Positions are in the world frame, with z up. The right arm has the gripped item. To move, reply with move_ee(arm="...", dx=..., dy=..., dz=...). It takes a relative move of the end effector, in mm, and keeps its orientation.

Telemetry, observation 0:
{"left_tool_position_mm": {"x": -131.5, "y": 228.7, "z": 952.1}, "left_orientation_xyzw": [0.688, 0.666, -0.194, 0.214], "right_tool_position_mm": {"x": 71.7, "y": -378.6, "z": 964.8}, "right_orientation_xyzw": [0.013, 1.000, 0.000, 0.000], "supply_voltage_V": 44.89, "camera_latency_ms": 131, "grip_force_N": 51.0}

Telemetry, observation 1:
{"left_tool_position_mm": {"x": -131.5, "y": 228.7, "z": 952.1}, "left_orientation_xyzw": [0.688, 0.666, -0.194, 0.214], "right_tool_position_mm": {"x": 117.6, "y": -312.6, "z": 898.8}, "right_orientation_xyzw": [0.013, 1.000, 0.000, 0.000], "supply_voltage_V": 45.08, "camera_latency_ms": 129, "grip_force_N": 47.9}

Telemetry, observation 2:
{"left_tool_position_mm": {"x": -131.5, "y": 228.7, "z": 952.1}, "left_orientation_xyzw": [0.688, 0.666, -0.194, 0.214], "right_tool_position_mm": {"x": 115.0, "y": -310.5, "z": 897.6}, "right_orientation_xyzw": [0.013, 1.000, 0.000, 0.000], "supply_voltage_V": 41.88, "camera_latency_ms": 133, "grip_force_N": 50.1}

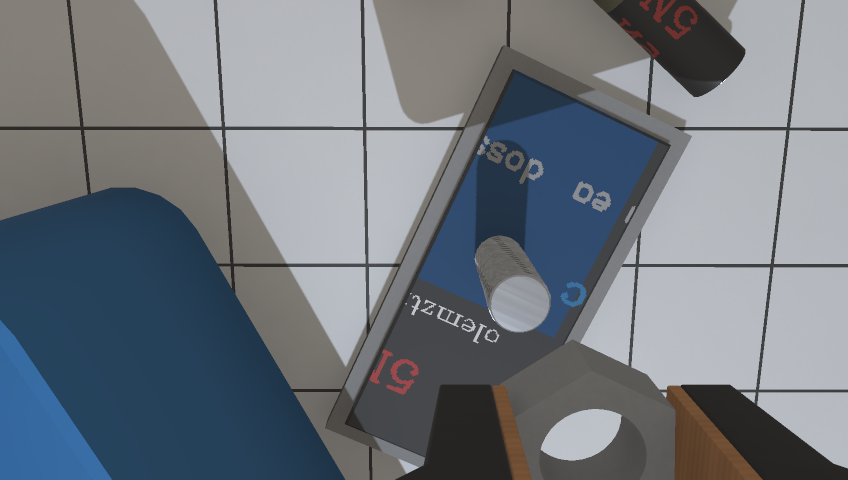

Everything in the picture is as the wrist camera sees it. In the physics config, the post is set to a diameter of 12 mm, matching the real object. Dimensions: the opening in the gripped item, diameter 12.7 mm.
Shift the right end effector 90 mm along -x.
move_ee(arm="right", dx=-90.0, dy=0.0, dz=0.0)

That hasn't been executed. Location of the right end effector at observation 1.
{"x": 117.6, "y": -312.6, "z": 898.8}
